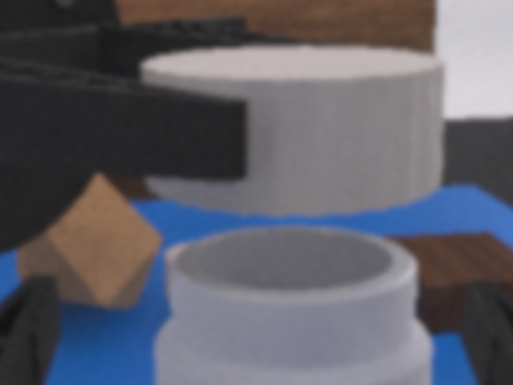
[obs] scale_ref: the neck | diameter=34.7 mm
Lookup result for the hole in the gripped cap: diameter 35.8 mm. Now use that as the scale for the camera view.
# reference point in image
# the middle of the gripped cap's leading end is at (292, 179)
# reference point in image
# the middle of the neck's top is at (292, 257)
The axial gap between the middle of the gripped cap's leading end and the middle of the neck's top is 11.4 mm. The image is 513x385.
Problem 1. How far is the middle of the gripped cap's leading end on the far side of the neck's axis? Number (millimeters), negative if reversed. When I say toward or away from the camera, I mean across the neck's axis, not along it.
-0.4
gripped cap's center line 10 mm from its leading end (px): (292, 107)
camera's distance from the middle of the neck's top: 14.0 cm
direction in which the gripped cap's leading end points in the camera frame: [0.01, 0.96, 0.27]
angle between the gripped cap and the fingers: 90°
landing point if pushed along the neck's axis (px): (292, 258)
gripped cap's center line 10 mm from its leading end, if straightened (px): (292, 107)
